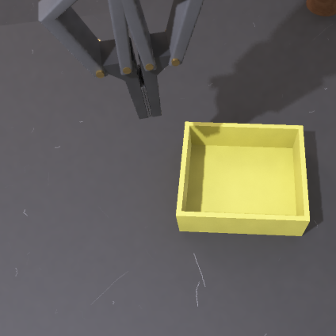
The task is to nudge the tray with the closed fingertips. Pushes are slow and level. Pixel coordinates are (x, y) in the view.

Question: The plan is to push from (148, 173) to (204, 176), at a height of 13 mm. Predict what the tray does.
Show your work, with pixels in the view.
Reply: In the view, it goes mostly right.
The center of mass is at (241, 180).
The push's line passes through the center of mass.
Pushing right, through the center of mass, slides it with almost no turn.
Answer: It slides along with almost no turn.
